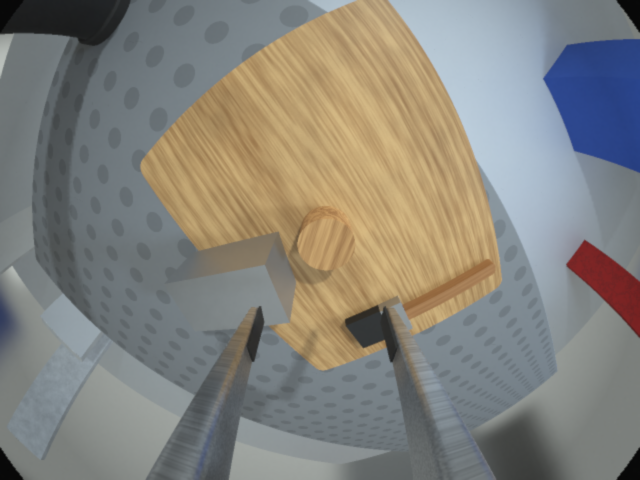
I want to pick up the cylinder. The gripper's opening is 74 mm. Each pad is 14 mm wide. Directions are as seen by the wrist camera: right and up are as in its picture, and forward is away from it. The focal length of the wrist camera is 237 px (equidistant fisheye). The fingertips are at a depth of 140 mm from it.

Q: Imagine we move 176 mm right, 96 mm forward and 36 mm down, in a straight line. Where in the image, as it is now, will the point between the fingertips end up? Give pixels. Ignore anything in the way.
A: (469, 308)

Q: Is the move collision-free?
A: Yes

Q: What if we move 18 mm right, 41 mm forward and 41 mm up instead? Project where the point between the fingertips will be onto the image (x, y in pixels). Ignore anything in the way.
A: (345, 247)

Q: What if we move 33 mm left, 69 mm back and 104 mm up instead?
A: (234, 83)

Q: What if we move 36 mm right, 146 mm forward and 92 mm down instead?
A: (349, 346)

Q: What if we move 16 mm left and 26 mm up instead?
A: (296, 273)
